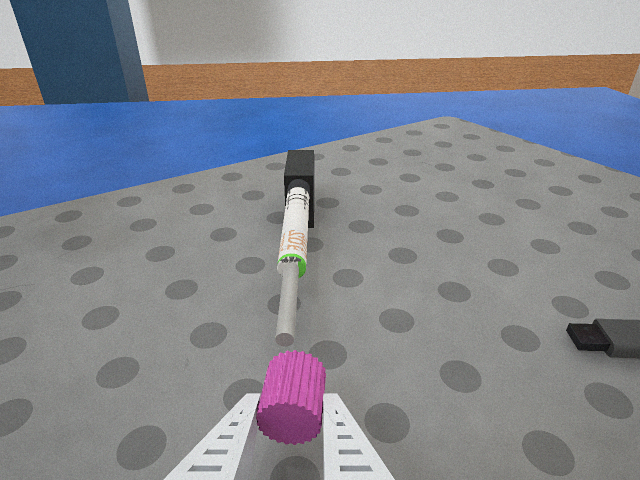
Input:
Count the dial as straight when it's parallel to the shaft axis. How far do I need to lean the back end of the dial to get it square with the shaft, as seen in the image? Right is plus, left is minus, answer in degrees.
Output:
5°
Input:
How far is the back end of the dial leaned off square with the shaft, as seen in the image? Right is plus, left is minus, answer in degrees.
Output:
-5°
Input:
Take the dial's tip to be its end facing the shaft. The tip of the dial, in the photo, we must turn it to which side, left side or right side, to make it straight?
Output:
left
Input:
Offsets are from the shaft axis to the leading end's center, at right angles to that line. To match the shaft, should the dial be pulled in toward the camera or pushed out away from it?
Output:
Pushed out
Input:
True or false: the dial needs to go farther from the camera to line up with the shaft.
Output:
True
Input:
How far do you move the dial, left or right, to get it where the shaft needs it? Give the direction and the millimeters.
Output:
4.8 mm left
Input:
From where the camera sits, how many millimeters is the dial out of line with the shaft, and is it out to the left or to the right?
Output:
4.8 mm, to the right
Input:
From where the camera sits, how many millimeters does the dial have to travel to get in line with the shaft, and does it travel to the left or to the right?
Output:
4.8 mm, to the left
